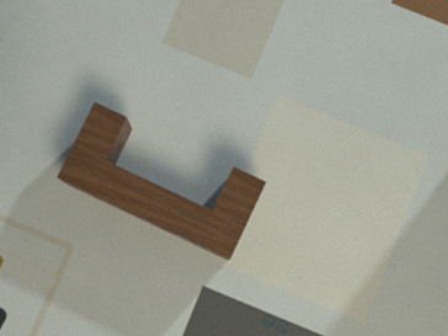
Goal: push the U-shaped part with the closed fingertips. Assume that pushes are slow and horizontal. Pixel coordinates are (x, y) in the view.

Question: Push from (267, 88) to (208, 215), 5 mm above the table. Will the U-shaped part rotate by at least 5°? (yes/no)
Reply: yes
